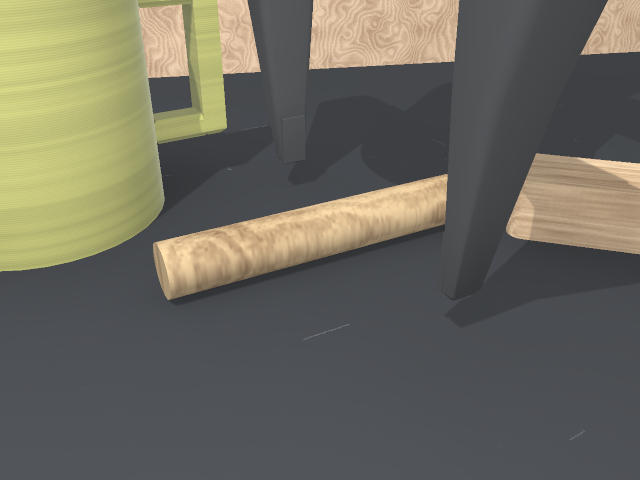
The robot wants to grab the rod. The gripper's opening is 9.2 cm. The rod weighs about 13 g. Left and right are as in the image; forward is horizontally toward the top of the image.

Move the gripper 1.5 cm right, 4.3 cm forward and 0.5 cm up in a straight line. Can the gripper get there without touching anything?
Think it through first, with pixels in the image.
Path of the gripper's tip: [358, 213] to [394, 147]
Height above the table: 1.2 cm to 1.7 cm
Nothing is in the way.
Answer: Yes
